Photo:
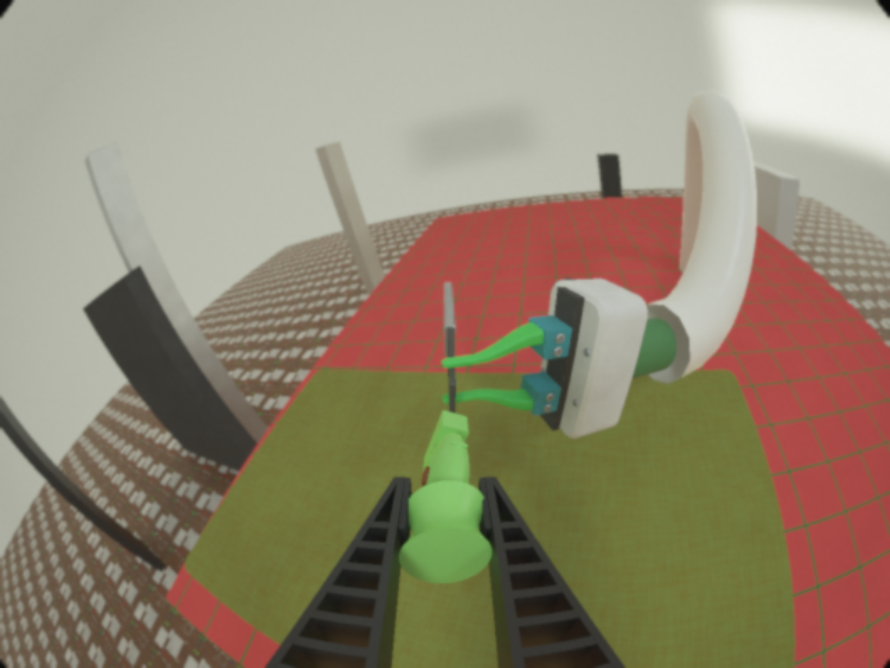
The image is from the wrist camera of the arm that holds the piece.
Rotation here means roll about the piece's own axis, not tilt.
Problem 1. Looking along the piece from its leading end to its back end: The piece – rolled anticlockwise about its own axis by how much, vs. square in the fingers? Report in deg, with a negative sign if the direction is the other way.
18

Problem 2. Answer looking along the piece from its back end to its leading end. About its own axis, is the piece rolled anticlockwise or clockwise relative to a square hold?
Clockwise

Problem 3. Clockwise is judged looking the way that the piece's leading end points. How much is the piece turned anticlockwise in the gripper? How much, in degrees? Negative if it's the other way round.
-18

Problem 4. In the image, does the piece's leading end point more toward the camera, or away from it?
Away
